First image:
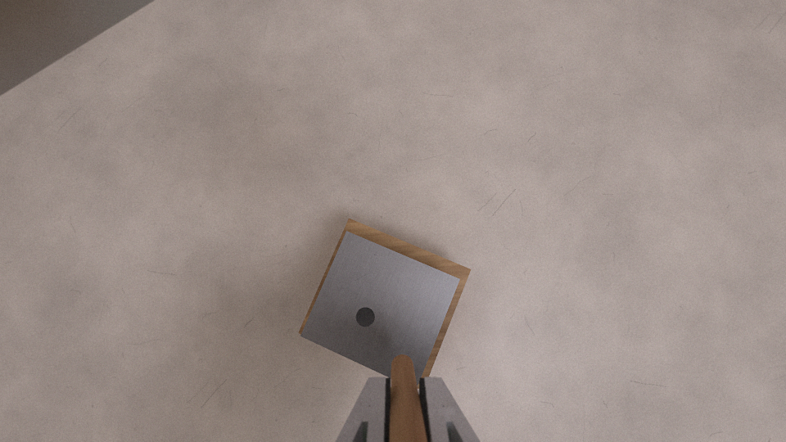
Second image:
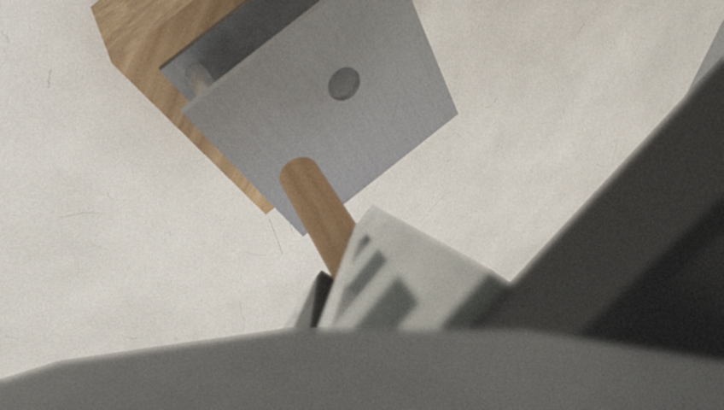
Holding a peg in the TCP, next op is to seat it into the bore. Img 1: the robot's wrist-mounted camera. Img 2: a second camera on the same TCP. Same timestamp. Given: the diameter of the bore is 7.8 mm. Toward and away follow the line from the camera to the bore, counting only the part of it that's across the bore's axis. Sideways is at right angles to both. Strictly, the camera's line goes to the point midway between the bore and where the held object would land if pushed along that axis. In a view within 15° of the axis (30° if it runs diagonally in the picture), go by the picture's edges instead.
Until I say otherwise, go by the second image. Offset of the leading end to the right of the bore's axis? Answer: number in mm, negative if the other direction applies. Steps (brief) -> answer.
Leading end at [297, 171], bore at [344, 84]
Gap along the axis ≈ 20.2 mm
Pushed straight in, it lands at [260, 121]
Its miss has a component of 87.2 px to the left
Scale that way ≈ 4.67 px/mm
Offset = 87.2 / 4.67 = 18.7 mm
Answer: -18.7
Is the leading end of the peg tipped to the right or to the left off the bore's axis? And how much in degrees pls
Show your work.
Leading end at [297, 171]
20 mm back along its center line: [339, 241]
If it were straight, that would be at [346, 237]
The difference has a component of 7.2 px to the left
At about 6.3 px/mm, that's 7.2 / 6.3 = 1.1 mm
Its rear end leans asin(1.1 / 20) = 3° that way, so its leading end points to the right
Answer: right, 3°
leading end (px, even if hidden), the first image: [402, 364]
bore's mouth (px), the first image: [365, 317]
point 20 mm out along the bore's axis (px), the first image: [357, 326]
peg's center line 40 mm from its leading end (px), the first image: [406, 425]
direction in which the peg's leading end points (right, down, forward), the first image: [0.00, 0.10, 0.99]
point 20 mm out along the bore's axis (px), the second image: [390, 126]
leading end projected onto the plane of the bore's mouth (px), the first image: [403, 349]
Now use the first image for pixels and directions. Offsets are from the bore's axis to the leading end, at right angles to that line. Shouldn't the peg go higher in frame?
Yes
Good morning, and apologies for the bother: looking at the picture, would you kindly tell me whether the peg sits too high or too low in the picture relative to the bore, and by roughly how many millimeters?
Too low, by 12.7 mm
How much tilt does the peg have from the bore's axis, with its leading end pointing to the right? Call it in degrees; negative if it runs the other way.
-3
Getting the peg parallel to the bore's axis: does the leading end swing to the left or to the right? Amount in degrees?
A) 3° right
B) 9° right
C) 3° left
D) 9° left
A
